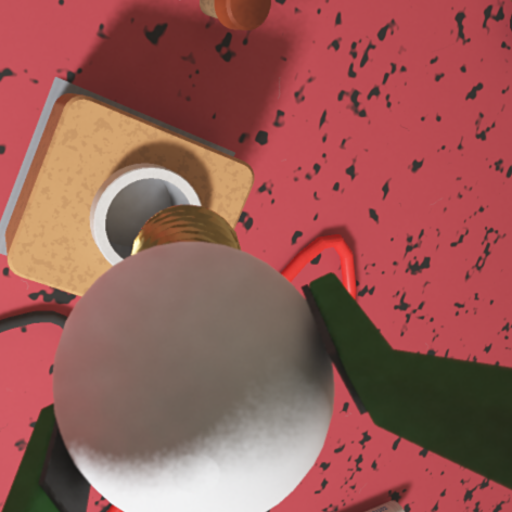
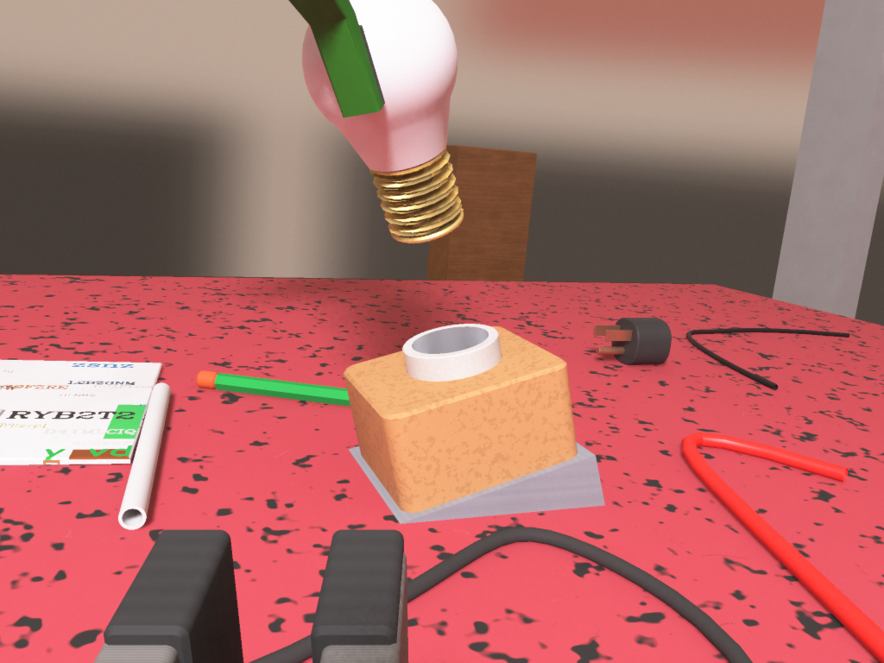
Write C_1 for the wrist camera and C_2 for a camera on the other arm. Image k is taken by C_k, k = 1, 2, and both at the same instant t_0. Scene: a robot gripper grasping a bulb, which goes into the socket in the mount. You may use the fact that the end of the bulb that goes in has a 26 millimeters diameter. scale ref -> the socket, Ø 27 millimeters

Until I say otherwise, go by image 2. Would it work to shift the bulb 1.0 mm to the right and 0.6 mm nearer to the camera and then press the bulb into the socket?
Not yet. Tilt the bulb's back end 6° to the right and 16° further from the camera, pivoting on its leading end. Then make that move, and guide it straight in.
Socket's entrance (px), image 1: (149, 222)
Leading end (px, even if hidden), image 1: (186, 252)
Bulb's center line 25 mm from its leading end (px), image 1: (188, 299)
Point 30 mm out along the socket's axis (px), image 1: (176, 246)
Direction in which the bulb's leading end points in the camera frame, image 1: [0.03, -0.35, 0.94]
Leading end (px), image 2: (427, 225)
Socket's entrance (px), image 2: (450, 339)
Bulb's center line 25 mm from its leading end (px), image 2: (407, 155)
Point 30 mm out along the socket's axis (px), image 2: (435, 255)
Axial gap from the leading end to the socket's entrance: 40.5 mm
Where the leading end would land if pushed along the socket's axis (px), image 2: (447, 339)
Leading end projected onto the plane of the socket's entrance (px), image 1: (148, 219)

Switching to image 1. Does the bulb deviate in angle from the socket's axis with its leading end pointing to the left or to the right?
Right

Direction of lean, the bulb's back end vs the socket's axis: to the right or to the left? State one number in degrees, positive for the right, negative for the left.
-15
